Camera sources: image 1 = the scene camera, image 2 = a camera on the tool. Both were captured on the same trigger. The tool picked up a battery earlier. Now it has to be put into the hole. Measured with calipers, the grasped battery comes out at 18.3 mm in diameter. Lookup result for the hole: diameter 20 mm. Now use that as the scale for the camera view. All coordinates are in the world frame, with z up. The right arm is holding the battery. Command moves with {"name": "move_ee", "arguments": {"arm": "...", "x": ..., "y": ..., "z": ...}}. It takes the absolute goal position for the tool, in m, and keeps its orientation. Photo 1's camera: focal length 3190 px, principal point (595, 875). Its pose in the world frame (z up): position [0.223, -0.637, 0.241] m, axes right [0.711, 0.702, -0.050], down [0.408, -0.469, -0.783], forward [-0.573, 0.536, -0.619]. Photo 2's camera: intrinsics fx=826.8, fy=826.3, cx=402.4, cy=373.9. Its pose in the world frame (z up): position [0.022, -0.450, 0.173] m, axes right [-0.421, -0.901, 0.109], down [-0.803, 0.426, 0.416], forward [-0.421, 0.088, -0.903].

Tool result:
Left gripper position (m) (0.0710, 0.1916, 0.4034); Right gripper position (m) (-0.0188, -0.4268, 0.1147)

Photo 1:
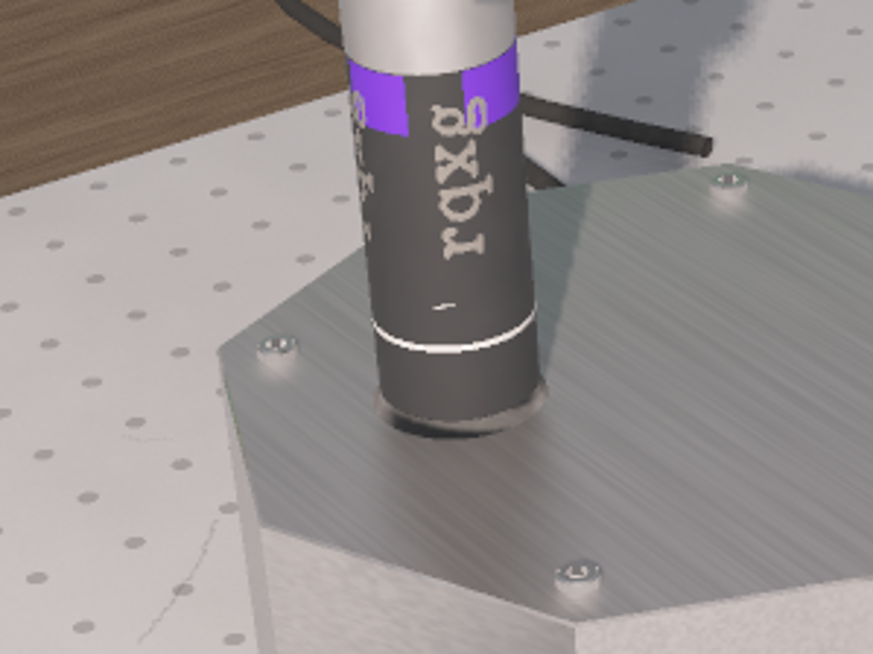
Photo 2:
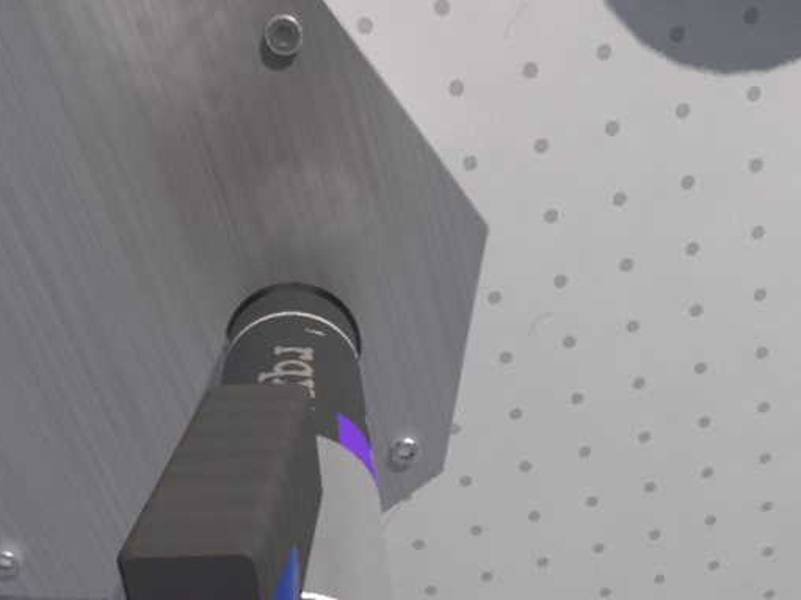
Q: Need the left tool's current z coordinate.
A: 0.4034 m
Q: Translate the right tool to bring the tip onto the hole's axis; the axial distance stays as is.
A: {"name": "move_ee", "arguments": {"arm": "right", "x": -0.0191, "y": -0.4267, "z": 0.1147}}
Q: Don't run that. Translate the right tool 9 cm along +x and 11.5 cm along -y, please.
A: {"name": "move_ee", "arguments": {"arm": "right", "x": 0.0712, "y": -0.5418, "z": 0.1147}}
